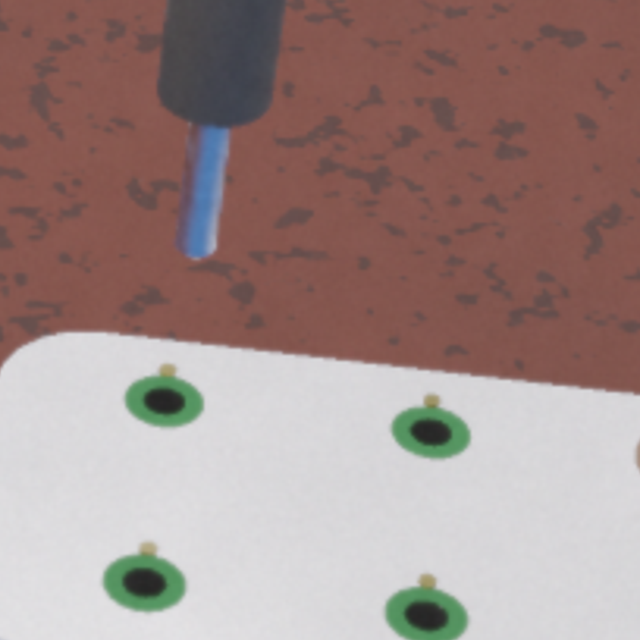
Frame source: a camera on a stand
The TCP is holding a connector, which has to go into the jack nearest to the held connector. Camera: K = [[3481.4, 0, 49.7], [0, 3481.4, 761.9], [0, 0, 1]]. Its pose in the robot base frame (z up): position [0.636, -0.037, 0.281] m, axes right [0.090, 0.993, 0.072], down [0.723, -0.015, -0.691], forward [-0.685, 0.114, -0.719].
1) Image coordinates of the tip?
(194, 249)
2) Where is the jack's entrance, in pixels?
(144, 583)
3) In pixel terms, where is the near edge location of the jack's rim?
(142, 598)
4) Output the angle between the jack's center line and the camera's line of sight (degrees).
47
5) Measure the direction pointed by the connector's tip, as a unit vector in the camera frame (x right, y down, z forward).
[-0.07, 0.69, 0.72]
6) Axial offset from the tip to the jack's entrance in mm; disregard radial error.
43 mm
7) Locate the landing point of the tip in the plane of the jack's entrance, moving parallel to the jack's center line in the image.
(152, 576)
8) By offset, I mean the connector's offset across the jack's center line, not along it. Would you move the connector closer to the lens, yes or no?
Yes
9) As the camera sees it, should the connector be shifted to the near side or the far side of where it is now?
the near side
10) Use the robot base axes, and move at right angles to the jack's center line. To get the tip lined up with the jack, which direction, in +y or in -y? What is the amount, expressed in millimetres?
1 mm -y
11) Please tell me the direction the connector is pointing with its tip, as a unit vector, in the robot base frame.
[0.00, 0.00, -1.00]
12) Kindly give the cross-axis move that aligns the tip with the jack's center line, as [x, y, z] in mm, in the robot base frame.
[1.1, -1.0, 0.0]
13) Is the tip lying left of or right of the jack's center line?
Right
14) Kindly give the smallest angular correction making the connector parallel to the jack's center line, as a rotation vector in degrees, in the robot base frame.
[0, 0, 0]
